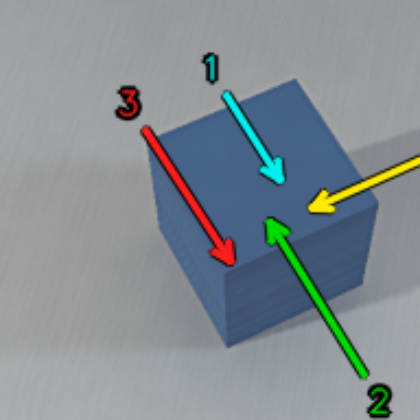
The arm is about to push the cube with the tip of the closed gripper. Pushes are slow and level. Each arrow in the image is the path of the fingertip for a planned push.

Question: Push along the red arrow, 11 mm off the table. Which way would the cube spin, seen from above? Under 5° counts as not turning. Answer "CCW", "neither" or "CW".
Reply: CCW
